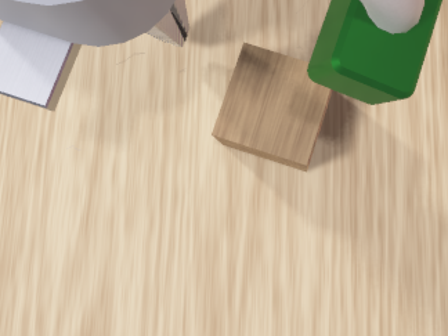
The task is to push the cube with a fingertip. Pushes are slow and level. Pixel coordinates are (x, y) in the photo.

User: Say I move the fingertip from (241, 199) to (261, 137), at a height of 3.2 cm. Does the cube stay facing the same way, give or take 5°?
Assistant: Yes
